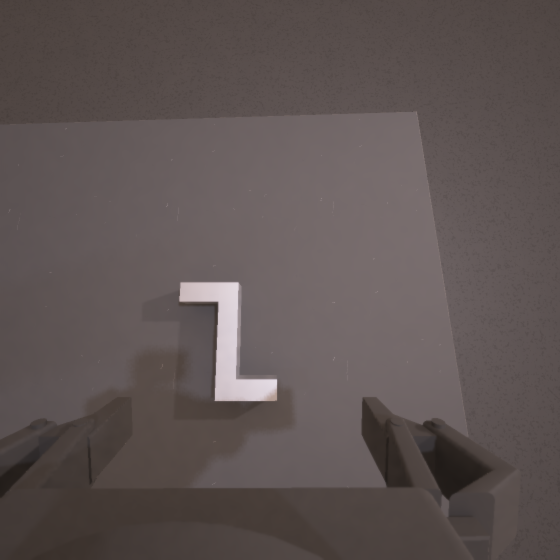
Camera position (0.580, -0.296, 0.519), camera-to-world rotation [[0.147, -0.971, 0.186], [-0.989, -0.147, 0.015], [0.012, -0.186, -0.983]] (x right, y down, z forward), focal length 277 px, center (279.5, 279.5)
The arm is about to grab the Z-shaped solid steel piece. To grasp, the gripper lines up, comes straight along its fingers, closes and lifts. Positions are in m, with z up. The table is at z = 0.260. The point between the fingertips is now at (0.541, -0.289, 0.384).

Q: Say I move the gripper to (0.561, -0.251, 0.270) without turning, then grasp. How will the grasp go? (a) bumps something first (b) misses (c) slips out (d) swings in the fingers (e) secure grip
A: e

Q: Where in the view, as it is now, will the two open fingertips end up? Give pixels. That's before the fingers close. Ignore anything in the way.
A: (162, 346) and (281, 346)

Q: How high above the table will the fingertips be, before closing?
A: 0.010 m
